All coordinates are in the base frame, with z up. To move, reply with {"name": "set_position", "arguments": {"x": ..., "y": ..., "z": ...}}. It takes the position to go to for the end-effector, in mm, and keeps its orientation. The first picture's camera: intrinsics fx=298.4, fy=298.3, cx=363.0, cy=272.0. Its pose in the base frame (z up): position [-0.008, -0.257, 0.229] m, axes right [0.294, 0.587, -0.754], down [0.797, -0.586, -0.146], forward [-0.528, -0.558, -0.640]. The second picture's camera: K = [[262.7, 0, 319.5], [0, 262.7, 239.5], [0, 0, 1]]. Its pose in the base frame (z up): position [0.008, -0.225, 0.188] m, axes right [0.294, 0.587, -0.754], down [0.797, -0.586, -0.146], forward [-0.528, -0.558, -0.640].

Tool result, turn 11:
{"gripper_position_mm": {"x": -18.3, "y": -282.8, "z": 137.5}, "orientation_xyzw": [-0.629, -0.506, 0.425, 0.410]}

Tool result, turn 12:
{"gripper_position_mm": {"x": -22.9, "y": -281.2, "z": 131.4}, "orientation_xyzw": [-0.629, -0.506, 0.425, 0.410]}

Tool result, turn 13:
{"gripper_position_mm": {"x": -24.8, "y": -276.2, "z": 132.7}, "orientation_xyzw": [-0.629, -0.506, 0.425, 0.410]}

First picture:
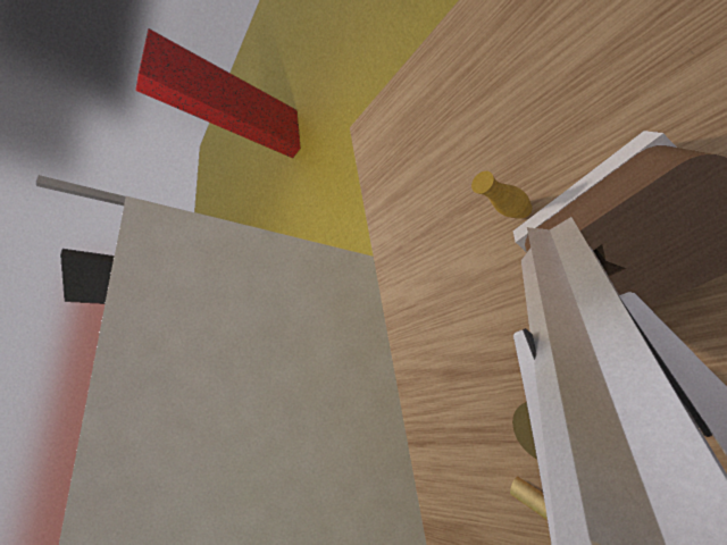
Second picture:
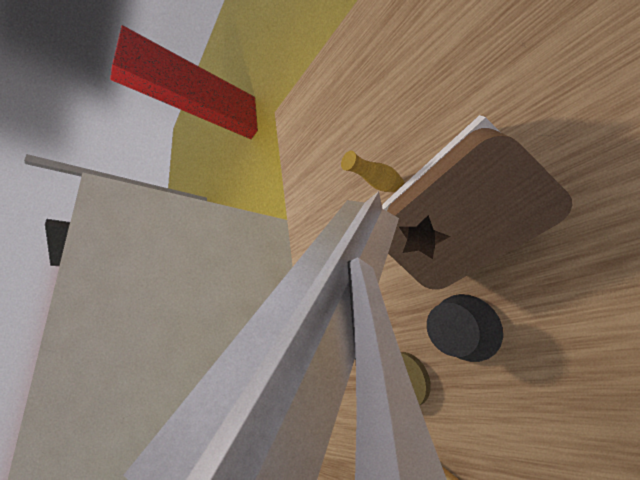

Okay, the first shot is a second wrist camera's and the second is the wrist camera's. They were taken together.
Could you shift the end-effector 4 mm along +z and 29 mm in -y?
{"name": "set_position", "arguments": {"x": -24.8, "y": -305.2, "z": 136.7}}
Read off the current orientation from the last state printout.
[-0.629, -0.506, 0.425, 0.410]
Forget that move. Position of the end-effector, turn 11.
{"x": -18.3, "y": -282.8, "z": 137.5}
